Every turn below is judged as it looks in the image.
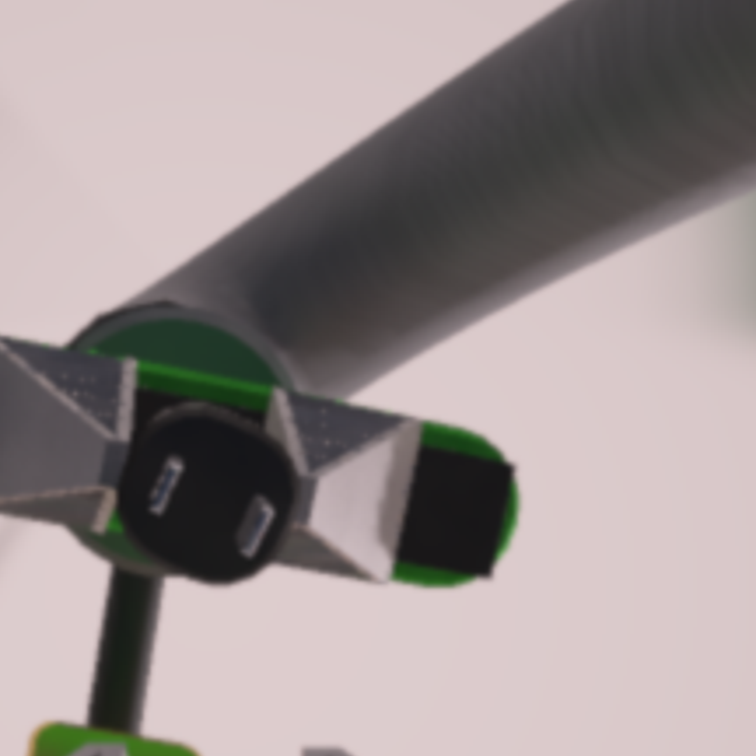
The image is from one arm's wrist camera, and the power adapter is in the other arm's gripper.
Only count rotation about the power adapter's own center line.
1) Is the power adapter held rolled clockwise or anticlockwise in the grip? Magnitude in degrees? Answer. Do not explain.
14.4° clockwise
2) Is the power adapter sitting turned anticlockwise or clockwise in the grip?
Clockwise
